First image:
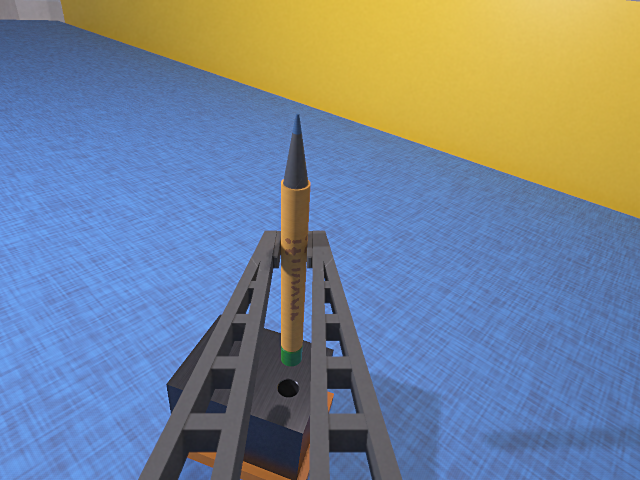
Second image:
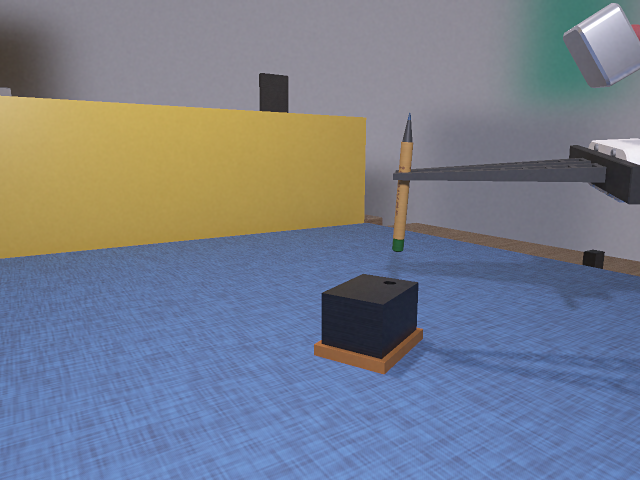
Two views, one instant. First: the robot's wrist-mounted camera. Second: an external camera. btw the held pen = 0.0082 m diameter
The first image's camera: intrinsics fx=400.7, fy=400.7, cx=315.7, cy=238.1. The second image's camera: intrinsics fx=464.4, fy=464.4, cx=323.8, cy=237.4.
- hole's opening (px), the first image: (288, 387)
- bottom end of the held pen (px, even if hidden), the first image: (291, 359)
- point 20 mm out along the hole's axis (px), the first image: (291, 356)
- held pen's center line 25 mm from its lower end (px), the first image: (292, 314)
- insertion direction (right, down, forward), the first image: [-0.10, 0.84, 0.54]
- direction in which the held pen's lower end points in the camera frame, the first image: [-0.05, 0.81, 0.59]
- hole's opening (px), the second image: (389, 282)
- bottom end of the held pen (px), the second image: (397, 251)
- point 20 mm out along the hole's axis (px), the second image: (390, 256)
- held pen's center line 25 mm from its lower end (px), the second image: (400, 217)
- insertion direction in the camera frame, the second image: [0.00, 0.98, 0.18]
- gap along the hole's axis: 24.1 mm
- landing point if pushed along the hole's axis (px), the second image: (396, 283)
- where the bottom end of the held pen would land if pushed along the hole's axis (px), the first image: (287, 397)

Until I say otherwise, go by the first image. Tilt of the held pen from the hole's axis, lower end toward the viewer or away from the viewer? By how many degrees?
3.4 degrees away

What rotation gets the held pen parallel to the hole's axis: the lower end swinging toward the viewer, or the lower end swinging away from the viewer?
toward

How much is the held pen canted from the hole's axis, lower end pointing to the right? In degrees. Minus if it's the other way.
+2.6

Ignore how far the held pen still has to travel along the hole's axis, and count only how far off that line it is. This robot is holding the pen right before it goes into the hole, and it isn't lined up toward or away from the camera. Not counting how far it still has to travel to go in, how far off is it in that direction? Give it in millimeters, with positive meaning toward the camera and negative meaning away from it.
+5.0 mm

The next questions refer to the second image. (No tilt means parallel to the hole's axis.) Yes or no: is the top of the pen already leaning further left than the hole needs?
no

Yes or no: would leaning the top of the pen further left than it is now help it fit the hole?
yes
